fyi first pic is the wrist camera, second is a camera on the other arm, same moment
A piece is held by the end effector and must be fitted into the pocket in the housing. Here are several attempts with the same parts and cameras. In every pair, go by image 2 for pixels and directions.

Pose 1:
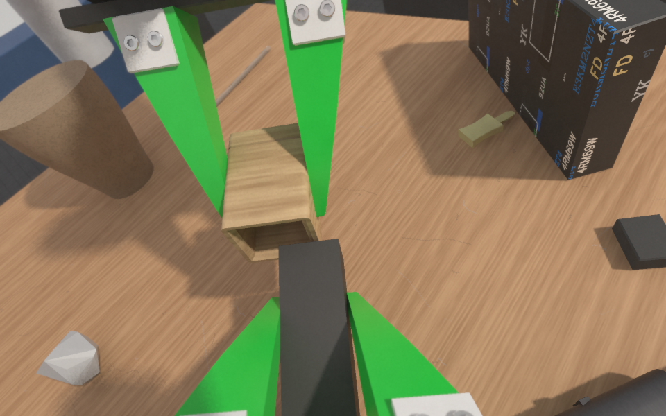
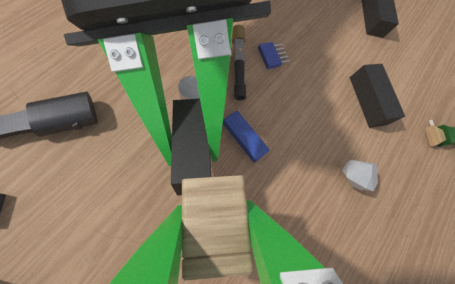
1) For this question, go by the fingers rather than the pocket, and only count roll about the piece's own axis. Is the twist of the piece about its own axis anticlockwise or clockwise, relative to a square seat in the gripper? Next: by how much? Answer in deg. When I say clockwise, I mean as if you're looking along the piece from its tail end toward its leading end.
anticlockwise, 8.2°
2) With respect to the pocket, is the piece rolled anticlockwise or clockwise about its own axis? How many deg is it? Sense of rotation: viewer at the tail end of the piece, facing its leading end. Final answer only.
clockwise, 0.9°
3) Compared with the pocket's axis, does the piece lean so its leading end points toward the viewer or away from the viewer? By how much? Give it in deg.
toward, 2.8°
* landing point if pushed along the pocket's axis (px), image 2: (193, 191)
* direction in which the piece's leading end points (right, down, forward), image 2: [0.08, 0.88, -0.47]

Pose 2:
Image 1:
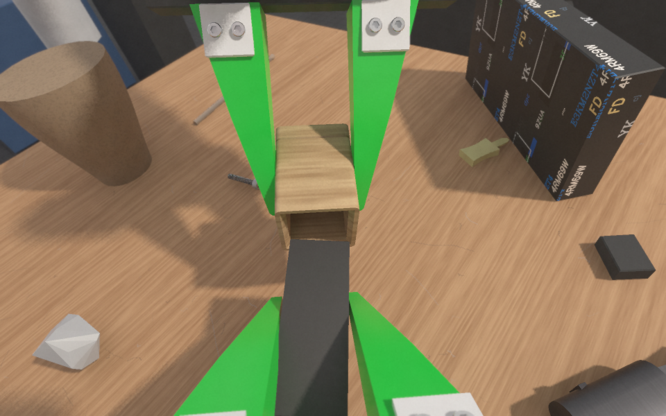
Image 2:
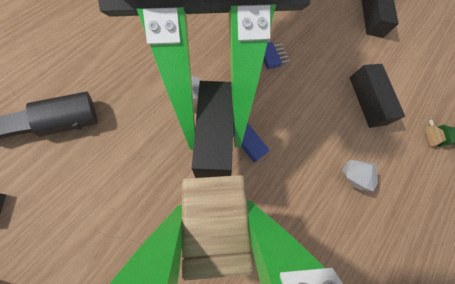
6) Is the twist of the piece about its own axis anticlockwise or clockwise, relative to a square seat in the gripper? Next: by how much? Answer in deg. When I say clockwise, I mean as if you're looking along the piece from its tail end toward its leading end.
clockwise, 0.2°
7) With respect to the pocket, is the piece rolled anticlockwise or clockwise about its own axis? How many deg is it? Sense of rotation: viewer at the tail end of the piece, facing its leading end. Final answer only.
clockwise, 0.7°
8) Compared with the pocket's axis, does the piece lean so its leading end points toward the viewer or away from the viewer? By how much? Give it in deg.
away, 3.4°
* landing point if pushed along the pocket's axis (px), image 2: (213, 188)
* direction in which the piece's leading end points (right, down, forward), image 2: [-0.03, 0.92, -0.38]

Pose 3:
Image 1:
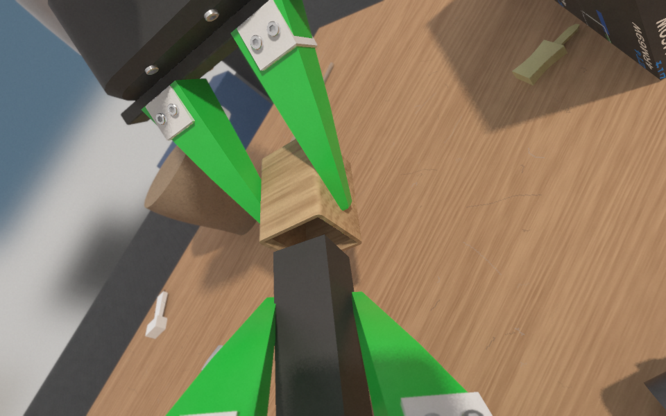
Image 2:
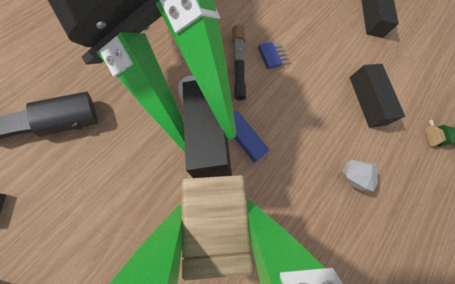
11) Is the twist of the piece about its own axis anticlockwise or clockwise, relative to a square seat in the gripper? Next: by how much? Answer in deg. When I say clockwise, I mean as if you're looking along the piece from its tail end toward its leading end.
anticlockwise, 27.3°
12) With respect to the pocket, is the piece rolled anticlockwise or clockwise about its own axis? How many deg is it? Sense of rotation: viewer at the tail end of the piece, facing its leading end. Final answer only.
clockwise, 9.4°
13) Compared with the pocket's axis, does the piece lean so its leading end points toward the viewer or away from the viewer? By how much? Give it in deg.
away, 0.1°
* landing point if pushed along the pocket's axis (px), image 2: (211, 185)
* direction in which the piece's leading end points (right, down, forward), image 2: [0.11, 0.90, -0.43]

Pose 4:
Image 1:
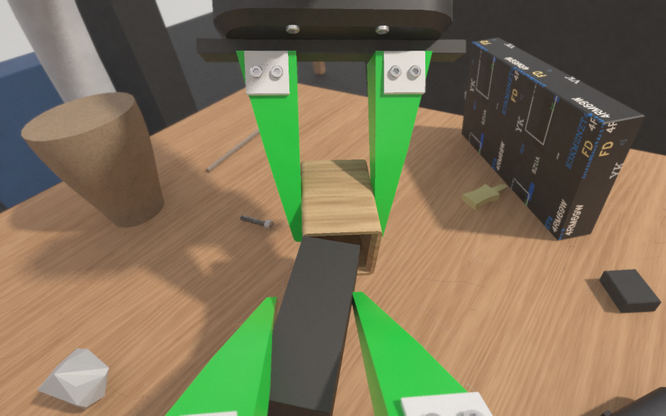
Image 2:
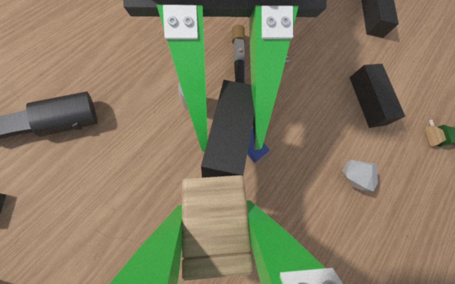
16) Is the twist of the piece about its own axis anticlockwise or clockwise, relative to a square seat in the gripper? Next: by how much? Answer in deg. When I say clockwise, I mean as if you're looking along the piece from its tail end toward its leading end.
0.0°
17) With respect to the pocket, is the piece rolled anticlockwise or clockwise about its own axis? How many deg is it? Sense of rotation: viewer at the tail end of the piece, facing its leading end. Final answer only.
anticlockwise, 1.5°
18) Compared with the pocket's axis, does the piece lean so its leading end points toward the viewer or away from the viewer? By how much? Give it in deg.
toward, 0.9°
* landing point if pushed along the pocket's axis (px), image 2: (221, 183)
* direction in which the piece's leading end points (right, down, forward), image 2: [-0.19, 0.88, -0.44]

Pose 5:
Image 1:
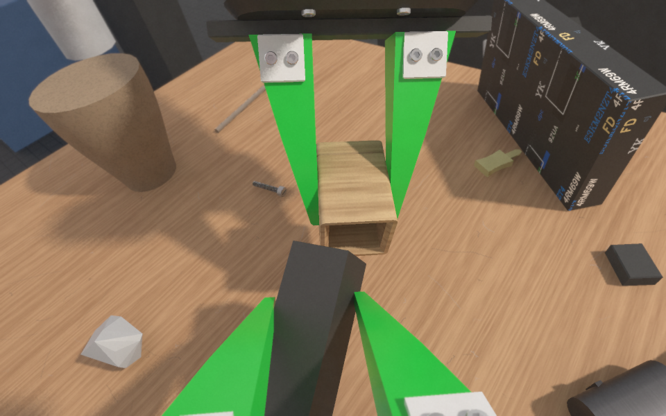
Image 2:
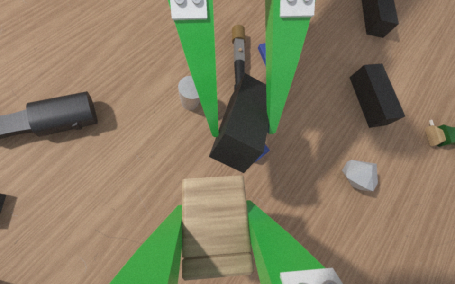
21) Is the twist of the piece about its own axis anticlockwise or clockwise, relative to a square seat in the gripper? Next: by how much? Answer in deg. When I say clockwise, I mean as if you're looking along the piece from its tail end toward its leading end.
anticlockwise, 24.2°
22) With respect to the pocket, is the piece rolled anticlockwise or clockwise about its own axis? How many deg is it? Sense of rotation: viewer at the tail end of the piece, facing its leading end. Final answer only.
anticlockwise, 21.3°
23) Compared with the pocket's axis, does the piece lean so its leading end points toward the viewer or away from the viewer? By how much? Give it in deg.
toward, 19.3°
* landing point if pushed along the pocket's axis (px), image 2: (237, 176)
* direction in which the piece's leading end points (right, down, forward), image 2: [-0.22, 0.70, -0.68]

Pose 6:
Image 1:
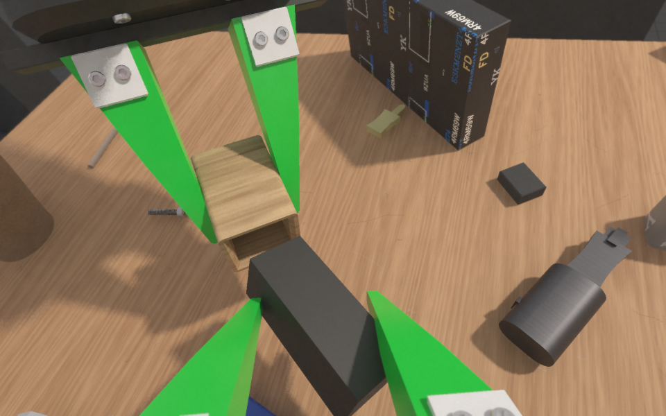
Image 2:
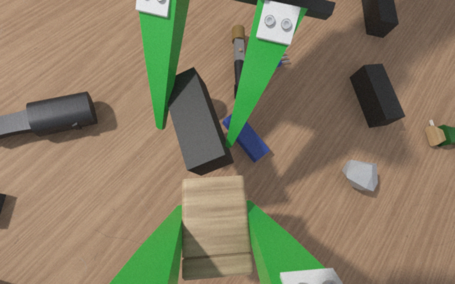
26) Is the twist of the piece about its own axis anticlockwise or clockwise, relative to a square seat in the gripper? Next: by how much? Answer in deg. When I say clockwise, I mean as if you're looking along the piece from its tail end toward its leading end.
clockwise, 14.9°
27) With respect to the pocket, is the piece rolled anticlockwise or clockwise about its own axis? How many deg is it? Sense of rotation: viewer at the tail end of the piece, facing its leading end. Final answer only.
clockwise, 17.6°
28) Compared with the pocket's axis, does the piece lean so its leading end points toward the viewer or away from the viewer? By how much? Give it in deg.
away, 4.5°
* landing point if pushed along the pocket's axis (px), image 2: (213, 184)
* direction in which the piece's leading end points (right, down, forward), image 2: [0.33, 0.89, -0.33]
